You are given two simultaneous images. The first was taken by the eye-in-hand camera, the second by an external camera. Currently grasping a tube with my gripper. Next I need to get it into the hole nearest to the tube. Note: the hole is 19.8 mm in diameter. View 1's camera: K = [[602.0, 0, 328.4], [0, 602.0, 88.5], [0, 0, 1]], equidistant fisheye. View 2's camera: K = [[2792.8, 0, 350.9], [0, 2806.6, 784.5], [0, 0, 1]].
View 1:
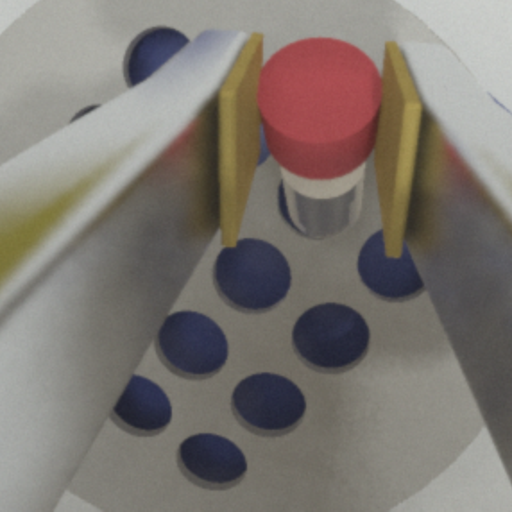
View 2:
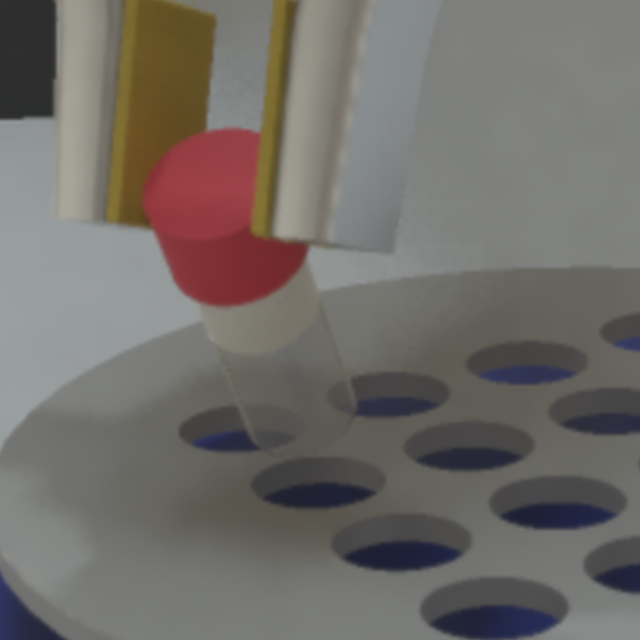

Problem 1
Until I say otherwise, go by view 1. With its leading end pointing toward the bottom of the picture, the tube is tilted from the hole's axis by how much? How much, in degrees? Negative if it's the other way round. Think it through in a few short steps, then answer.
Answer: Leading end at (324, 205)
30 mm back along its center line: (321, 143)
If it were straight, that would be at (321, 230)
The difference has a component of 84.6 px toward the top of the picture
At about 5.58 px/mm, that's 84.6 / 5.58 = 15.2 mm
Its rear end leans asin(15.2 / 30) = 30° that way, so its leading end points toward the bottom of the picture
Final answer: 30

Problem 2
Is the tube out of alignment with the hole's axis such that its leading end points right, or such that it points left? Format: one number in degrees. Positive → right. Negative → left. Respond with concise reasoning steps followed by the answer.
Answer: Leading end at (324, 205)
30 mm back along its center line: (321, 143)
If it were straight, that would be at (321, 230)
The difference has a component of 0.4 px left
At about 5.64 px/mm, that's 0.4 / 5.64 = 0.1 mm
Its rear end leans asin(0.1 / 30) = 0° that way
Final answer: 0

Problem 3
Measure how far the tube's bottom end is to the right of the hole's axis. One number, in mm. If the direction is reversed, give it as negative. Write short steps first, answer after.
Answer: Leading end at (324, 205), hole at (317, 199)
Gap along the axis ≈ 9.9 mm
Pushed straight in, it lands at (325, 199)
Its miss has a component of 8.3 px right
Scale that way ≈ 4.16 px/mm
Offset = 8.3 / 4.16 = 2.0 mm
Final answer: 2.0

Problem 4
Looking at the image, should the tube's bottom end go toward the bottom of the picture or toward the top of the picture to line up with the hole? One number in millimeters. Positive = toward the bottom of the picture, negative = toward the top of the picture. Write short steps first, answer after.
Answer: Leading end at (324, 205), hole at (317, 199)
Gap along the axis ≈ 9.9 mm
Pushed straight in, it lands at (325, 199)
Its miss has a component of 0.2 px toward the bottom of the picture
Scale that way ≈ 4.1 px/mm
Offset = 0.2 / 4.1 = 0.0 mm
Final answer: 0.0
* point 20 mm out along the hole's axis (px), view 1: (314, 212)
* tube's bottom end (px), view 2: (302, 417)
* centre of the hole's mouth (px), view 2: (318, 482)
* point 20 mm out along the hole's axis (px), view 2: (312, 352)
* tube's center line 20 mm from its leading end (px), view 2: (268, 326)
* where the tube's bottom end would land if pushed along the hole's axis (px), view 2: (306, 480)

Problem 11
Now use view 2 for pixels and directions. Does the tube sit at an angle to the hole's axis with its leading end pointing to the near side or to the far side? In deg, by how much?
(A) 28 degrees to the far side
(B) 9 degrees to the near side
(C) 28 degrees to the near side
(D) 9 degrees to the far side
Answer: A

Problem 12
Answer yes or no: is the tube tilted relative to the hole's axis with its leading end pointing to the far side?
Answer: yes

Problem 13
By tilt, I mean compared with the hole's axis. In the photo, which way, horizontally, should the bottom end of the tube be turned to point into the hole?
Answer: Left

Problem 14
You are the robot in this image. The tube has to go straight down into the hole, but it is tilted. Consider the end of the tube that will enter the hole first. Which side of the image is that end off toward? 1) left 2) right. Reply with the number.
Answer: 2
